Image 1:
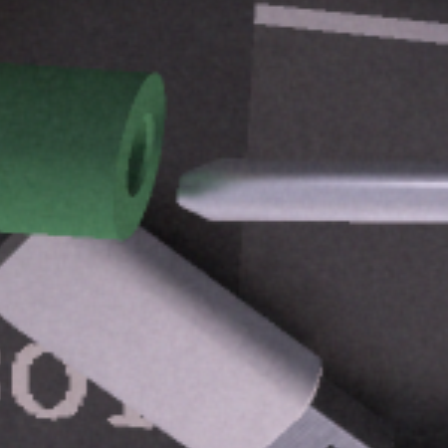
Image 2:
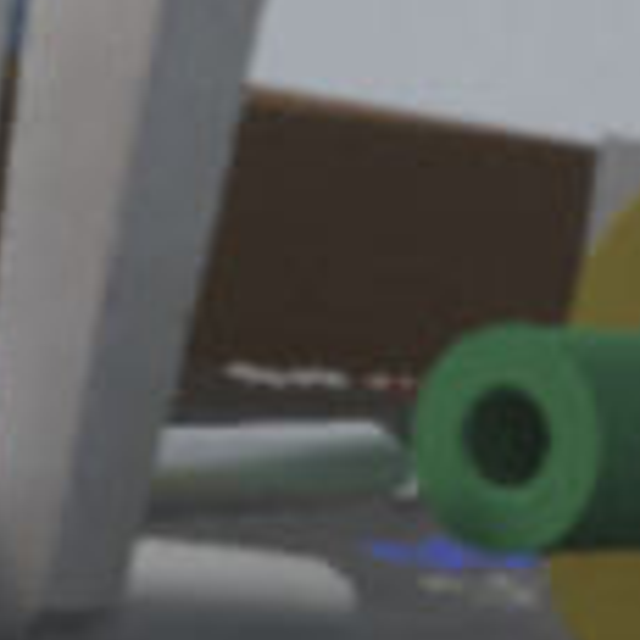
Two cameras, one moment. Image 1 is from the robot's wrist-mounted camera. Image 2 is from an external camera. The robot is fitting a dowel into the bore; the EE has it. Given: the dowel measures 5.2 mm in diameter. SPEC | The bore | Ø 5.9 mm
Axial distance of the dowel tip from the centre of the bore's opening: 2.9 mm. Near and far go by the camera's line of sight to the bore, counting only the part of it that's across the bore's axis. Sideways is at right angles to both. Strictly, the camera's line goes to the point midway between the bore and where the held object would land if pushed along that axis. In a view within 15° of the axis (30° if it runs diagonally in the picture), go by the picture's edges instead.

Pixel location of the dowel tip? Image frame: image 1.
[182, 189]
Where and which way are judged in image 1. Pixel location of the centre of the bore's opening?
[140, 154]
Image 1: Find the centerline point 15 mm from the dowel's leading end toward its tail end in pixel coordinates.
[345, 190]
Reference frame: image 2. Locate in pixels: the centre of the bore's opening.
[504, 441]
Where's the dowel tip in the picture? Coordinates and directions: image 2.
[394, 466]
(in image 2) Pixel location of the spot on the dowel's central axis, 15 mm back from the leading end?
[245, 473]
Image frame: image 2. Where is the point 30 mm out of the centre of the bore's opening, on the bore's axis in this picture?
[171, 444]
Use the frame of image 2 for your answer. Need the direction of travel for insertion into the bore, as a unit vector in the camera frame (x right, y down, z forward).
[0.57, 0.06, 0.82]
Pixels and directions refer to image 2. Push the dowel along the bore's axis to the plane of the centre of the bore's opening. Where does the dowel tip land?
[424, 465]
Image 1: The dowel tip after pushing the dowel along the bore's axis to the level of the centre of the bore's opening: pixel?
[150, 187]
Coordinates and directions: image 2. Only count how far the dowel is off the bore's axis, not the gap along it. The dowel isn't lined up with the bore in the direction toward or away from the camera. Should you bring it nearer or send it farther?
Nearer
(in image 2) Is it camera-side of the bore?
No.
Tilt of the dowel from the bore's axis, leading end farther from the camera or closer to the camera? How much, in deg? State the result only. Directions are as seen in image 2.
4° farther
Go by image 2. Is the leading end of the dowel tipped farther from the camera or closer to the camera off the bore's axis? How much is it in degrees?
4° farther
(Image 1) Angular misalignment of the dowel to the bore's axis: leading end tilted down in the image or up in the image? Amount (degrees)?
3° down
